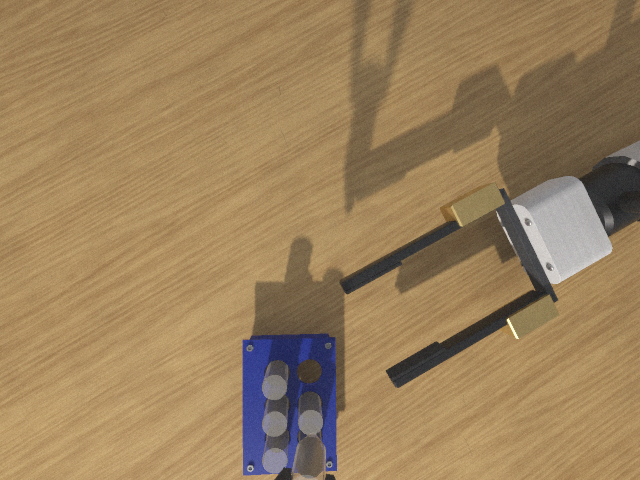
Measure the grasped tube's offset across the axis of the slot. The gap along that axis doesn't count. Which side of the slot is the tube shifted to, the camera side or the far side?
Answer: The far side, 19 mm.

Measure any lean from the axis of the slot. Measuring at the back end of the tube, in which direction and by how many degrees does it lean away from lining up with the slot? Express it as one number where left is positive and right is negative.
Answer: +6°

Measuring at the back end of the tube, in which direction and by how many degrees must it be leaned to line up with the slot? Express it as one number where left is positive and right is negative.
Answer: -6°
